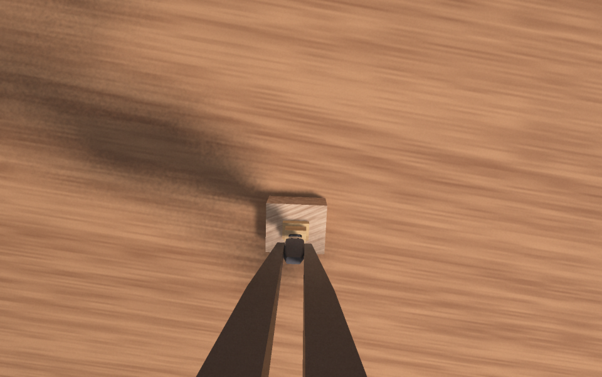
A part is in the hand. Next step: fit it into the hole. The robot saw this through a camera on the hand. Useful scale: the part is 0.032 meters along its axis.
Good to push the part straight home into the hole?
Yes. It's lined up and straight, so guide it straight in.
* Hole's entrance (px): [295, 236]
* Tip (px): [295, 238]
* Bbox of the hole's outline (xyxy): [288, 233, 302, 238]
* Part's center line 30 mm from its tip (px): [293, 259]
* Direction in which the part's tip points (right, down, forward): [0.00, -0.23, 0.97]
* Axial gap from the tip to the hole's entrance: 4 mm
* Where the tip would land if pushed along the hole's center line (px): [295, 236]
